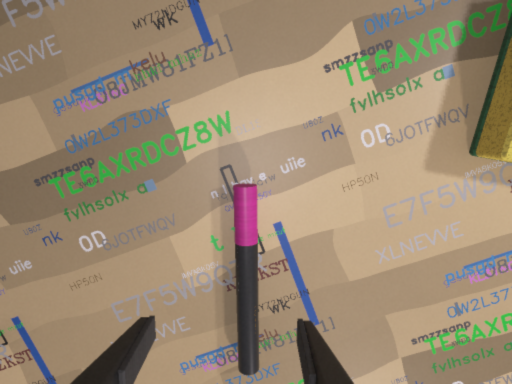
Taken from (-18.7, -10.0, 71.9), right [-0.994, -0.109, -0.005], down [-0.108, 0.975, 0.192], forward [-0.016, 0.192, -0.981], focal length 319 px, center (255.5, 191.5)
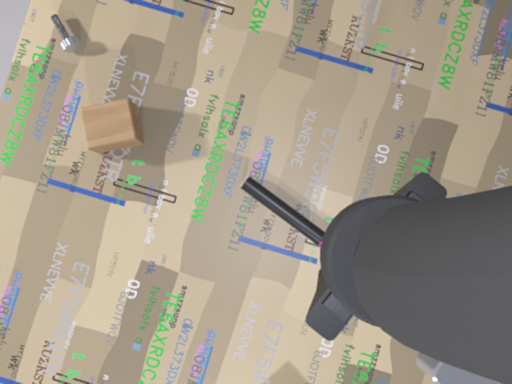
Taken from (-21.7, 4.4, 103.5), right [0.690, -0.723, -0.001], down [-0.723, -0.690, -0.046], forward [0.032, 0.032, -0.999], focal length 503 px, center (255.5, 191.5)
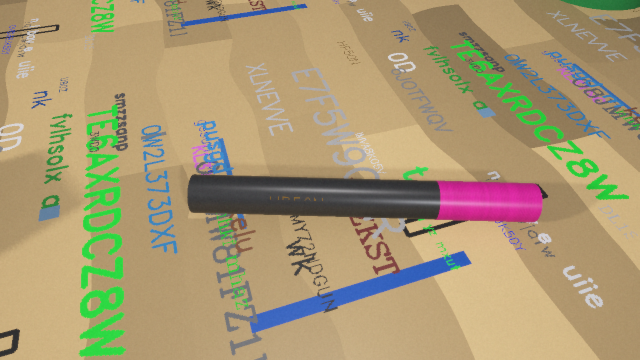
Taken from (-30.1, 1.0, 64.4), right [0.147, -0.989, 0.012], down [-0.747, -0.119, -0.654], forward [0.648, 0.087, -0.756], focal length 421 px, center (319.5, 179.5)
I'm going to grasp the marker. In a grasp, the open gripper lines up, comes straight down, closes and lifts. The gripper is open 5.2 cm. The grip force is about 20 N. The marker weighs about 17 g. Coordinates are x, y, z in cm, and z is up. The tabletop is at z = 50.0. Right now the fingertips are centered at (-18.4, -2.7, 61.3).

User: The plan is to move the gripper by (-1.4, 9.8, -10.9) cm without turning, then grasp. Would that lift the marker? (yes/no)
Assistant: yes

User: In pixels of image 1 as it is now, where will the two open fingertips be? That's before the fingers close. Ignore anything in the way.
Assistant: (212, 357) and (280, 358)

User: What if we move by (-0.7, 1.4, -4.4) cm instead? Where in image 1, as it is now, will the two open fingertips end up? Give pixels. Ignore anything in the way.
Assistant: (195, 299) and (296, 302)

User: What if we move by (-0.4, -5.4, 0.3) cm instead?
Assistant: (174, 185) and (333, 189)

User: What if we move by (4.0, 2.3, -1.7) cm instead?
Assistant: (72, 339) and (192, 342)

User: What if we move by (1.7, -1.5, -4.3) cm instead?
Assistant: (150, 241) and (256, 244)

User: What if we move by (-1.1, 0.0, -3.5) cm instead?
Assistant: (200, 284) and (309, 286)

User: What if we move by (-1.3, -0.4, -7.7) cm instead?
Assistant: (217, 245) and (303, 247)

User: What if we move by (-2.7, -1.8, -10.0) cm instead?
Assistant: (244, 214) and (321, 216)
